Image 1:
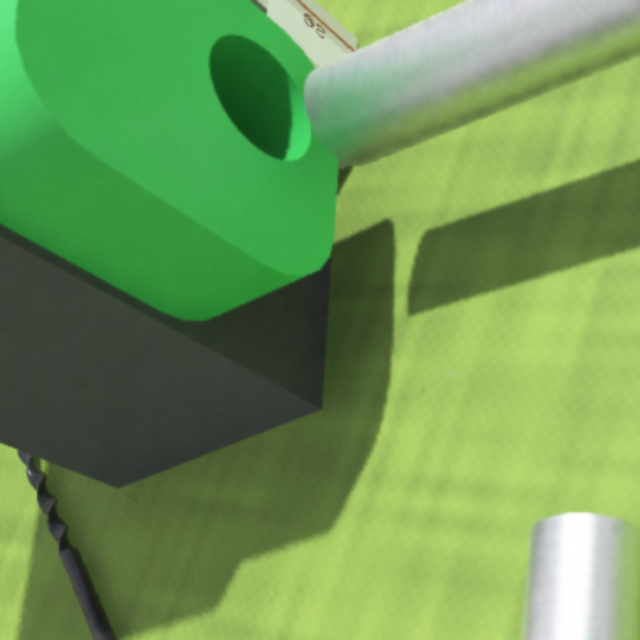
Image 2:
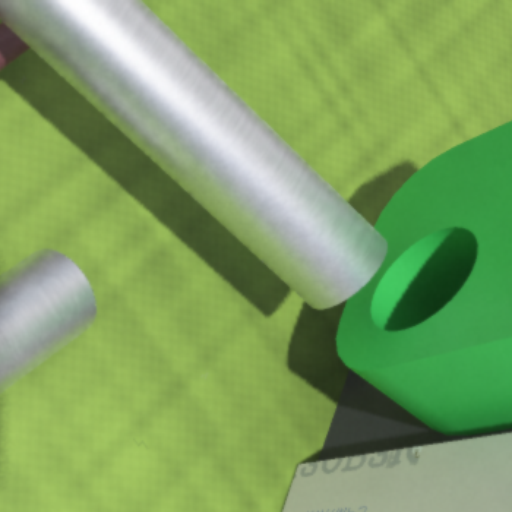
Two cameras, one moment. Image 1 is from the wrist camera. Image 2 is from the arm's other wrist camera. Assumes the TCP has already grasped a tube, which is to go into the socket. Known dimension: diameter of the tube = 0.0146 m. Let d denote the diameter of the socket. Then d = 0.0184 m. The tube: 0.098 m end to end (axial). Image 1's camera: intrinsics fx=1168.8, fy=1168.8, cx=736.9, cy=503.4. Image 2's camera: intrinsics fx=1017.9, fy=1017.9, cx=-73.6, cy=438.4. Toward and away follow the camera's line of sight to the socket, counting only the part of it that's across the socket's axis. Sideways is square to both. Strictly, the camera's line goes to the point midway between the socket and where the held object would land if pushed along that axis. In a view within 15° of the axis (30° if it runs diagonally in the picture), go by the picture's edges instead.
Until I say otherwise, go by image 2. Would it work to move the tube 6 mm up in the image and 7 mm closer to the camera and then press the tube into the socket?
No. Tilt the tube's tail end 5° down in the image and 3° closer to the camera, pivoting on its tip. Then make that move, and push it straight in.
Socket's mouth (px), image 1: [262, 98]
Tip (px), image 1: [342, 117]
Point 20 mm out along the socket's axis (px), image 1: [369, 40]
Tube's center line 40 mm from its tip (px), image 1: [565, 22]
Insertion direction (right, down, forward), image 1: [-0.89, 0.26, 0.38]
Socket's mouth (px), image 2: [421, 279]
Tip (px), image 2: [346, 272]
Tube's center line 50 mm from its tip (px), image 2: [117, 54]
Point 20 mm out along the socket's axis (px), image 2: [328, 204]
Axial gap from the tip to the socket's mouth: 7 mm
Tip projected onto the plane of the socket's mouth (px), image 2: [375, 294]
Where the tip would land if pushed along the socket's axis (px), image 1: [308, 134]
